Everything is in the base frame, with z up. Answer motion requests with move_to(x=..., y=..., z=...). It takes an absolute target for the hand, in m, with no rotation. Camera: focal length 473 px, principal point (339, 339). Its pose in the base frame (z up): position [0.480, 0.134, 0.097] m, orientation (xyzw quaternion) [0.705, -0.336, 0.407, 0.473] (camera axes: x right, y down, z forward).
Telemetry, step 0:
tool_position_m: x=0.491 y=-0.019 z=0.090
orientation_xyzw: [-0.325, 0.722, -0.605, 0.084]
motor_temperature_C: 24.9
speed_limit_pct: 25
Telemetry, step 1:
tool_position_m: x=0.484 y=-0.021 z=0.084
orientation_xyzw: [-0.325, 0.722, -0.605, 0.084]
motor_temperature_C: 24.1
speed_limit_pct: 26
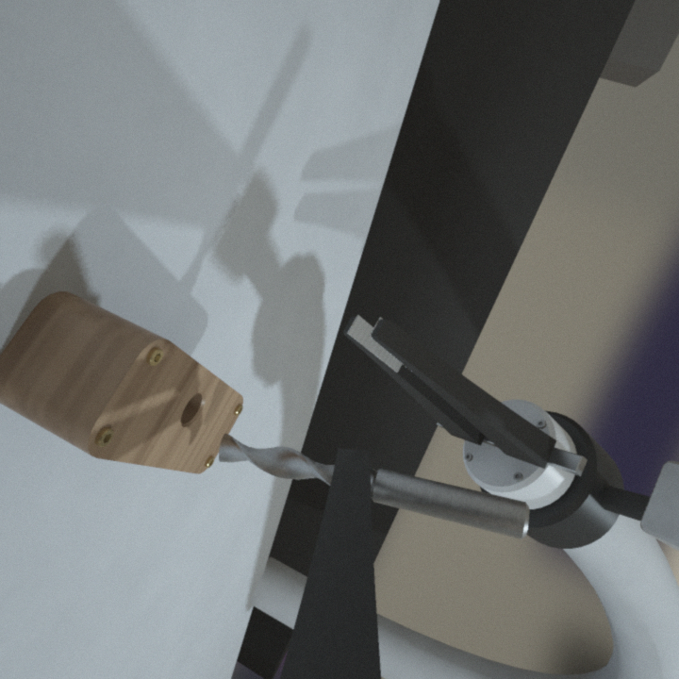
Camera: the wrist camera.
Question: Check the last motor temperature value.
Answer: 24.1 C
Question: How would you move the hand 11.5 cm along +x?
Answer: move_to(x=0.599, y=-0.021, z=0.084)
